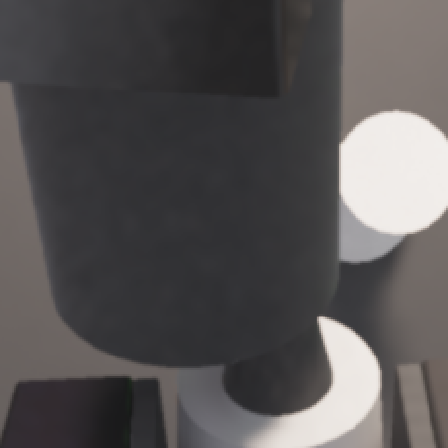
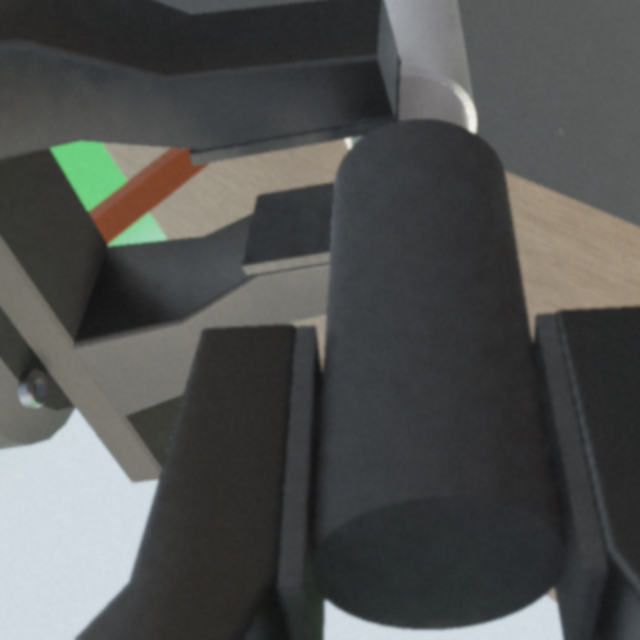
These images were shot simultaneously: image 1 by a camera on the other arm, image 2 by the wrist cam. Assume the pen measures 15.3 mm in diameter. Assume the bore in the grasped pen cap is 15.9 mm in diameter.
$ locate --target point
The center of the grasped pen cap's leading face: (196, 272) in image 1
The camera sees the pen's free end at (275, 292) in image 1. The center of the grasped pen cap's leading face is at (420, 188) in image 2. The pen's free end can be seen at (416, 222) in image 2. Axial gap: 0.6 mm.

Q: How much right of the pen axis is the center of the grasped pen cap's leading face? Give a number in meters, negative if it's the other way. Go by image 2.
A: 0.0008
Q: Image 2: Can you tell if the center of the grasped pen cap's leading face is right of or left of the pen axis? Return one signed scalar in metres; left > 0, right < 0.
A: -0.0008
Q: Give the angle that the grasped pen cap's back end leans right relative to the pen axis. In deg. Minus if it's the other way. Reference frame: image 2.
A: -1
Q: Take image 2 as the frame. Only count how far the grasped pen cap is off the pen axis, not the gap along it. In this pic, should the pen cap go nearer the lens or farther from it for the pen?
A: Farther
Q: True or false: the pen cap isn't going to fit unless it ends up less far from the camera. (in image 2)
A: False
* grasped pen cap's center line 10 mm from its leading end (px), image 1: (184, 140)
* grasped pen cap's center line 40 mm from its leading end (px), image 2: (436, 515)
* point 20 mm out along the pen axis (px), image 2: (425, 357)
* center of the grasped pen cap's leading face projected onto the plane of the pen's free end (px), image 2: (420, 185)
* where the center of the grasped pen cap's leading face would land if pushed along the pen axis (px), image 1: (196, 280)
